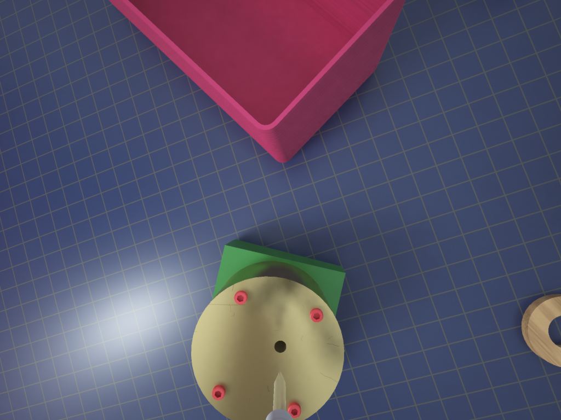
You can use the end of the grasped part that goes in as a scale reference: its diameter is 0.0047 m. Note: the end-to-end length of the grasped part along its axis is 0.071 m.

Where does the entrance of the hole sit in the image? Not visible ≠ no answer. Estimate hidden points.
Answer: x=280, y=346
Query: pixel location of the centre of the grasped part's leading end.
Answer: x=280, y=372
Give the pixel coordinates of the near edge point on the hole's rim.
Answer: x=280, y=340
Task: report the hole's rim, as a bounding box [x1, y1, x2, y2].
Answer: [274, 340, 286, 352]
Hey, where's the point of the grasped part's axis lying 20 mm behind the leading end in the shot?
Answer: x=279, y=410
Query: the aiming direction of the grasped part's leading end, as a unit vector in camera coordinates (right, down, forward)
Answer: [0.00, 0.00, 1.00]
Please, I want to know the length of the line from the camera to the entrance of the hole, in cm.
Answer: 14.3 cm
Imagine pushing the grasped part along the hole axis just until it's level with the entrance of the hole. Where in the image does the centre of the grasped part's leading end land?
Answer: x=280, y=346
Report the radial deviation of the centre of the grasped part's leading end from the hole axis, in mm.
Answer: 0.2 mm
